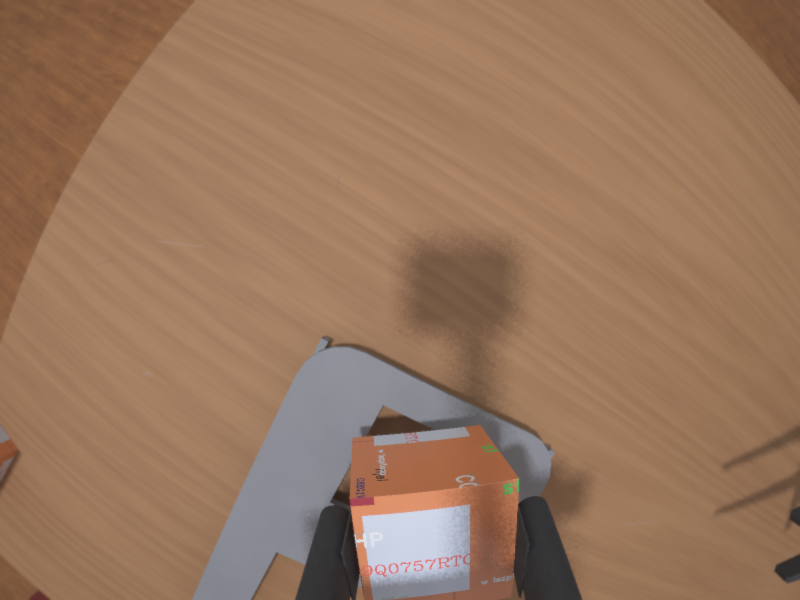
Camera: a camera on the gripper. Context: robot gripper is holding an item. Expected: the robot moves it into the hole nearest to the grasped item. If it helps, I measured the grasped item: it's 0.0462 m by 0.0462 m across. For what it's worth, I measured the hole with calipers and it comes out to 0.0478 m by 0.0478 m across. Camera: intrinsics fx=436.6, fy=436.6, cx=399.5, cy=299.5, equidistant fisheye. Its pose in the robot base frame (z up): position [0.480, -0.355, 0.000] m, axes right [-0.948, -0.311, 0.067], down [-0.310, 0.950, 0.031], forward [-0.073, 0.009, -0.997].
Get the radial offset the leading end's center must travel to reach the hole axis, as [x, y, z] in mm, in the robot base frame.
[2.3, 3.6, 0.0]

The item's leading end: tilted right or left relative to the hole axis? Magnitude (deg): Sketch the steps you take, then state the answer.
Leading end at [420, 487]
30 mm back along its center line: [432, 532]
If it were straight, that would be at [430, 528]
The difference has a component of 0.7 px right
At about 3.21 px/mm, that's 0.7 / 3.21 = 0.2 mm
Its back end leans asin(0.2 / 30) = 0° that way
Answer: 0°

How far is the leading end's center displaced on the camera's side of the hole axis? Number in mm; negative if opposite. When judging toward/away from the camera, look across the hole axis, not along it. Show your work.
Leading end at [420, 487], hole at [408, 480]
Gap along the axis ≈ 12.4 mm
Pushed straight in, it lands at [416, 474]
Its miss has a component of 4.3 px towards the camera
Scale that way ≈ 2.19 px/mm
Offset = 4.3 / 2.19 = 2.0 mm
Answer: 2.0

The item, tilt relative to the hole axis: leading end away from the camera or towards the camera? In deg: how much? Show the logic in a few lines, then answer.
If it were straight, the item would be seen about 27° from end-on
It's seen about 30° from end-on
Its back end leans 30 - 27 = 3° away from the camera, so its leading end points towards the camera
Answer: 3° towards

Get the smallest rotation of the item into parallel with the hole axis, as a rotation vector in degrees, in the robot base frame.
[2, 2, 0]

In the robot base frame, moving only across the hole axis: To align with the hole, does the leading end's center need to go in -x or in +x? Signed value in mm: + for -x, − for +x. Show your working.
Move right ≈ -3.7 mm, along [-0.87, -0.50, 0.00]
Move away from the camera ≈ 2.0 mm, along [-0.50, 0.87, 0.00]
x: -3.7 × -0.87 + 2.0 × -0.5 = 2.2 mm
Answer: -2.2

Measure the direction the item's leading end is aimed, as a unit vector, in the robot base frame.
[0.03, -0.04, -1.00]

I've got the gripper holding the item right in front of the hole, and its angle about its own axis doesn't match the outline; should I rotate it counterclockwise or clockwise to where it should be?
Rotate it 32° clockwise.

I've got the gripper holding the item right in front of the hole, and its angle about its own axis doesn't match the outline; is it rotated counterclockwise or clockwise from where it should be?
It's rotated 32° counterclockwise from where it should be.

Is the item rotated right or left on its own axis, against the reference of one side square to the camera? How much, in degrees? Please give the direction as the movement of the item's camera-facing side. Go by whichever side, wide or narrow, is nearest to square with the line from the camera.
10° right

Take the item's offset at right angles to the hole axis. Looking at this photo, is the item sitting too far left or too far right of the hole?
It's sitting too far right.

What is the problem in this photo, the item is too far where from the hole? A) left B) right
B

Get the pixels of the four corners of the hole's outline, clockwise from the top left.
[383, 405], [488, 453], [431, 544], [329, 502]

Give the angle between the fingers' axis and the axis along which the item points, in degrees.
11
